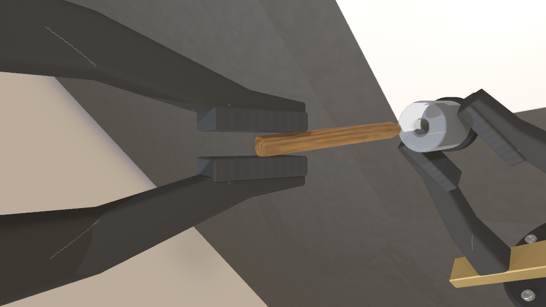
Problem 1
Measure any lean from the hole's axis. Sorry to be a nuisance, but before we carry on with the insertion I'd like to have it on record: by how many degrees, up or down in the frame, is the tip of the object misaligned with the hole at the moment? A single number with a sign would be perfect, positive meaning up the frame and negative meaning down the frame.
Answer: +1.6°

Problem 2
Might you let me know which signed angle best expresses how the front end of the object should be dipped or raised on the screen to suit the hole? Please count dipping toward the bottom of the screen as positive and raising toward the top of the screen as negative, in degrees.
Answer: +1.6°

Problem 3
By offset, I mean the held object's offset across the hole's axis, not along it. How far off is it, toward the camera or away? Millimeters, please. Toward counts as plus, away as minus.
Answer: -2.0 mm
